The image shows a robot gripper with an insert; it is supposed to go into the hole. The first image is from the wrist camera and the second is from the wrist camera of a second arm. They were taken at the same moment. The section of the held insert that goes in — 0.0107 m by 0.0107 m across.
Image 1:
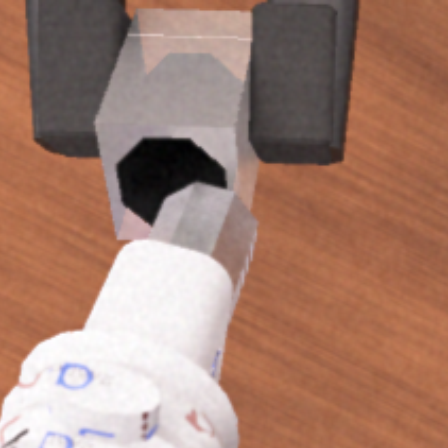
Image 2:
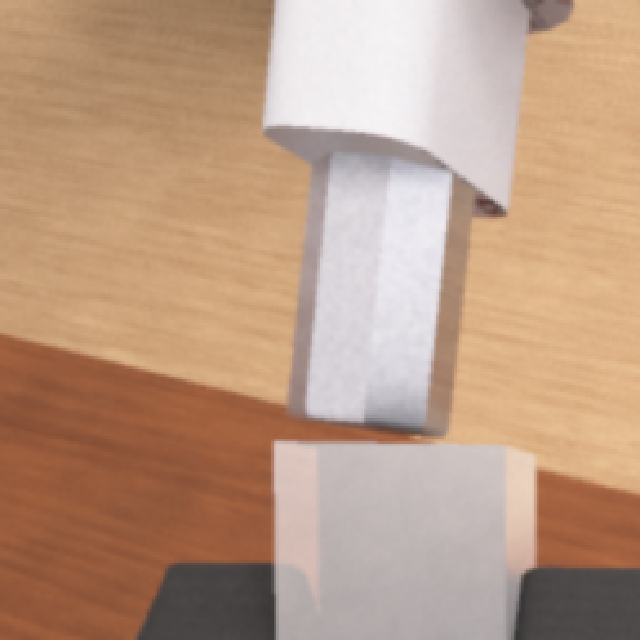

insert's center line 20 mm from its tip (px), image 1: (165, 341)
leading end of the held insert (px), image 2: (368, 427)
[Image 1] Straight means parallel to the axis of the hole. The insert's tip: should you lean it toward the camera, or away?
away
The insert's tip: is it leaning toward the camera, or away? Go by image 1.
toward
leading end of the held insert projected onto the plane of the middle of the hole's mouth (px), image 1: (213, 214)
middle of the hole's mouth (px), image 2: (415, 449)
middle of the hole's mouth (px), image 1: (172, 186)
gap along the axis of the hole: 2 mm
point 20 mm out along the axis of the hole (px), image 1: (142, 301)
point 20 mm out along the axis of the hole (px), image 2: (414, 161)
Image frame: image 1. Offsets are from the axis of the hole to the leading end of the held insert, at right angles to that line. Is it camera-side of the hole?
No.
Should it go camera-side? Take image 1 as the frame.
Yes.
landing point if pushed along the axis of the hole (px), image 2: (368, 450)
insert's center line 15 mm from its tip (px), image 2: (390, 221)
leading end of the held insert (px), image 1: (211, 223)
